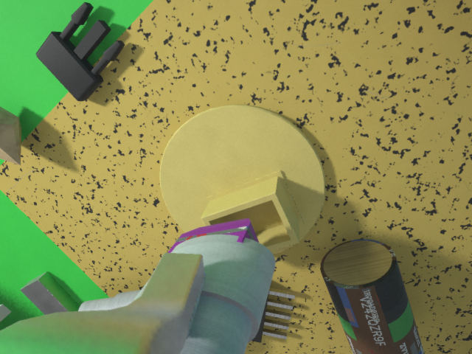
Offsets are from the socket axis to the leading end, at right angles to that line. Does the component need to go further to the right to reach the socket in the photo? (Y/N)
Y
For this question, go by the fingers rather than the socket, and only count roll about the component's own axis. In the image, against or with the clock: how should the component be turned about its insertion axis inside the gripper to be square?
with the clock
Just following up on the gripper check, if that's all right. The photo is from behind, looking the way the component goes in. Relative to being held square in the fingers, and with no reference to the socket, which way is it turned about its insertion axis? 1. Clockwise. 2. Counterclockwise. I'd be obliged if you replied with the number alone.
2
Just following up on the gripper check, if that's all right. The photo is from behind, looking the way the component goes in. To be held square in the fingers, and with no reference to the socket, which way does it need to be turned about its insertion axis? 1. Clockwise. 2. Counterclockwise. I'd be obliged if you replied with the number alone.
1
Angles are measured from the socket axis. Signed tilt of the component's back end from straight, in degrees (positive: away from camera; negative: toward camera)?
+4°
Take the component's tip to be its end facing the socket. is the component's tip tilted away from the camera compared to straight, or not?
no
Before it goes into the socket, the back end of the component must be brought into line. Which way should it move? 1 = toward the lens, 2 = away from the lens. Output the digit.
1
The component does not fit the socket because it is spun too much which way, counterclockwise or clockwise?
clockwise
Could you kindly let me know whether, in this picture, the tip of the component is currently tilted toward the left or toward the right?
The tip is tilted toward the right.
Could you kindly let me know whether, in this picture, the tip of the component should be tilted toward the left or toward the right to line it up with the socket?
The tip should be tilted toward the left.
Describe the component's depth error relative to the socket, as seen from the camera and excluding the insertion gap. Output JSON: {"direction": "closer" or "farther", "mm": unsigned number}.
{"direction": "closer", "mm": 1.5}
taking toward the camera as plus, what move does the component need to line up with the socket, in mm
-1.5 mm
